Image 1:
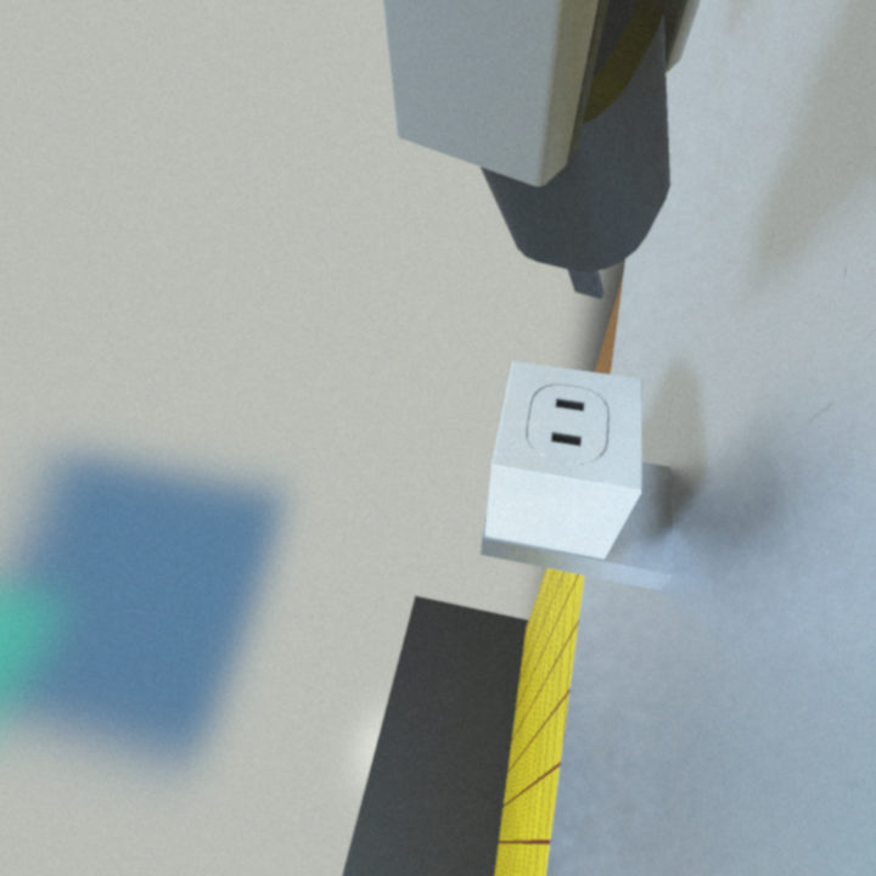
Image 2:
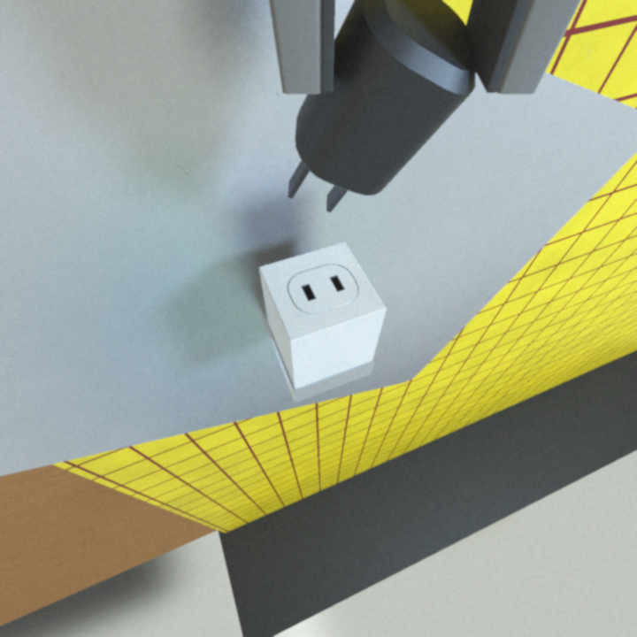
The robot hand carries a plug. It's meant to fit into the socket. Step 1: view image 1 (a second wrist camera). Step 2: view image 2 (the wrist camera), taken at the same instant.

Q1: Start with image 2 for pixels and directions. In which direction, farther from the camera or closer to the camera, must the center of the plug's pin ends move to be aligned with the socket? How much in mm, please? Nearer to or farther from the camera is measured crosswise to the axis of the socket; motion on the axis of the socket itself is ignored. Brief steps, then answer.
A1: Image 2: leading end at [309, 197], socket at [322, 287]
Image 1: leading end at [602, 269], socket at [568, 421]
Let g be the gap along the axis, d the offset away from image 2's camera, and s the offset to the right in image 2
s ≈ -5.1 mm
In image 2 it looks 27.1 mm out along the axis: 0.62 g + 0.78 d + 0.02 s = 27.1
In image 1 it looks 34.5 mm out along the axis: 0.63 g - 0.21 d - 0.75 s = 34.5
Solving: g = 47.7 mm, d = -3.0 mm
Final answer: farther, 3.0 mm

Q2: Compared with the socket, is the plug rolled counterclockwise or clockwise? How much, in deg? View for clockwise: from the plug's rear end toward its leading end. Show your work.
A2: Across its leading end, its midline runs from [287, 189] to [330, 205]
Matched to the socket, that would run from [288, 197] to [329, 198]
So it's rolled about 22° clockwise
Final answer: clockwise, 22°

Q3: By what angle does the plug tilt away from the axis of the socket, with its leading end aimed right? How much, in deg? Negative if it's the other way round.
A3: -26

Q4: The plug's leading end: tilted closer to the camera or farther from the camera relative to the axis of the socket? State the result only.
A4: farther
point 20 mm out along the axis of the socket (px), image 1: [581, 374]
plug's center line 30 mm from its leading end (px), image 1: [578, 169]
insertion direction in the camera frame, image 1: [0.03, 0.59, 0.81]
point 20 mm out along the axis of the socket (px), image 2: [324, 253]
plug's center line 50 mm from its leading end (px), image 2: [416, 42]
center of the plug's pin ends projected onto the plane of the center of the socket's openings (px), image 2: [310, 293]
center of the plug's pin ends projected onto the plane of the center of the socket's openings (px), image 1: [567, 405]
